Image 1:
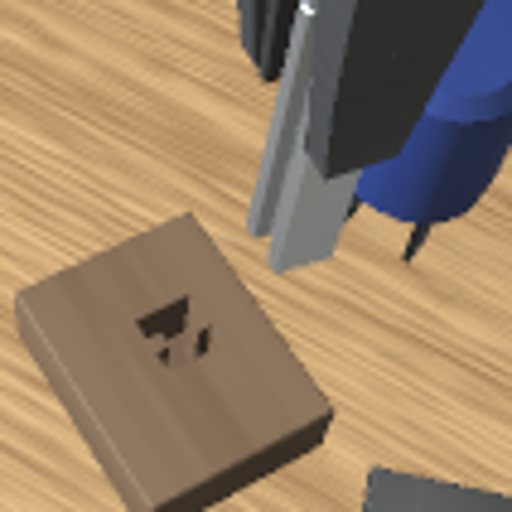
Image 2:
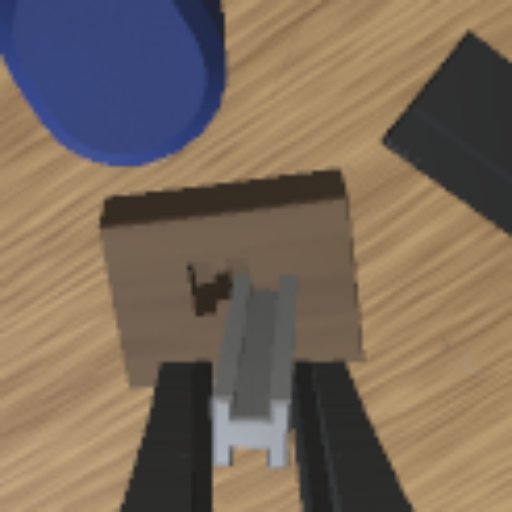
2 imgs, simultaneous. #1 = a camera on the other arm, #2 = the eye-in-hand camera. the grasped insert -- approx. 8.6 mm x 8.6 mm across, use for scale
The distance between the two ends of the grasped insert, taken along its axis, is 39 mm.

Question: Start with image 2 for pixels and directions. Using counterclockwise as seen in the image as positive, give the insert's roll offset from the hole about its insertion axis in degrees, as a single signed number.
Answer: -8
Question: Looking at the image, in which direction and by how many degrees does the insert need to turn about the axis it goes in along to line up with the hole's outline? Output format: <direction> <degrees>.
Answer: counterclockwise 8
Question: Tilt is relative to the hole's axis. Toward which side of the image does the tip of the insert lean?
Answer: Right
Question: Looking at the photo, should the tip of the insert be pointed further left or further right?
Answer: It should be pointed further left.
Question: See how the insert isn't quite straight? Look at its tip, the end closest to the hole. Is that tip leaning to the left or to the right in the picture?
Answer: Right
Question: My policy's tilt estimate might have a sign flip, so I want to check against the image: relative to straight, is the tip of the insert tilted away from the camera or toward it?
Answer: The tip is tilted away from the camera.
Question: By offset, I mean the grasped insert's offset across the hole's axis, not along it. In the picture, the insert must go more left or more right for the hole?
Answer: More left
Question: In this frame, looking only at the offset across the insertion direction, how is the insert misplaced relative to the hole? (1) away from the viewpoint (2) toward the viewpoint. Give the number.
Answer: 2
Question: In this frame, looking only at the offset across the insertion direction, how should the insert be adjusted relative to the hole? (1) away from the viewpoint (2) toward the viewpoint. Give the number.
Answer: 1
